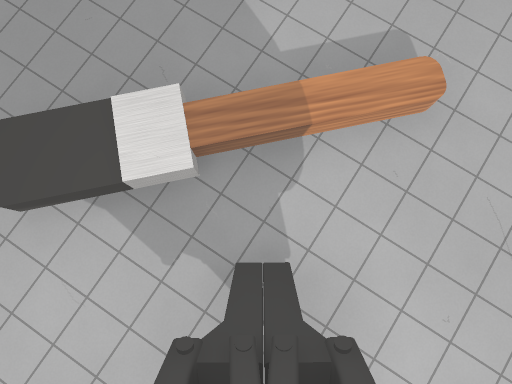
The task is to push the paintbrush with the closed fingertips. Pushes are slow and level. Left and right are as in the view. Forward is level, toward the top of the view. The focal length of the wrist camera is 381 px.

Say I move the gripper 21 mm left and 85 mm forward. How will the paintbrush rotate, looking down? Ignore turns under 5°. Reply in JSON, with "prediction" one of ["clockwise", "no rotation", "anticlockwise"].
{"prediction": "anticlockwise"}

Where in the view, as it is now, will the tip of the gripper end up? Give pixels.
[208, 62]

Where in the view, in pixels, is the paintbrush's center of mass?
[196, 129]

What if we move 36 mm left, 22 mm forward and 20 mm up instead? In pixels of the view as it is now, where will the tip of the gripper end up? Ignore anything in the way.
[146, 215]

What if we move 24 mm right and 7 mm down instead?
[327, 282]
